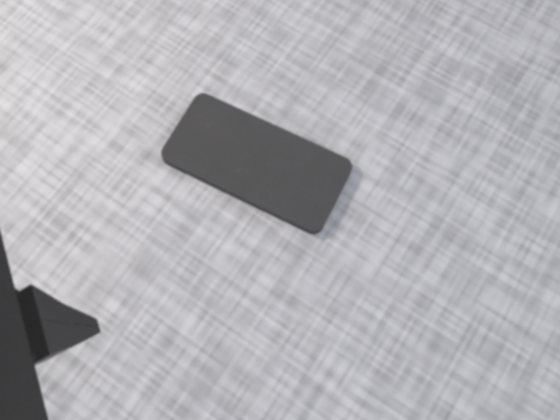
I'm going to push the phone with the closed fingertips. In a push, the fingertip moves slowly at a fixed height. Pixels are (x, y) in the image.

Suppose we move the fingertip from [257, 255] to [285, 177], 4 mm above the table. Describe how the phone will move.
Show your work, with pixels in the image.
In the image, it goes mostly up.
The center of mass is at [256, 161].
The push's line passes right of the center of mass.
Pushing up, right of the center of mass, turns it counterclockwise.
Answer: It slides, and turns counterclockwise by about 20° (seen from above).
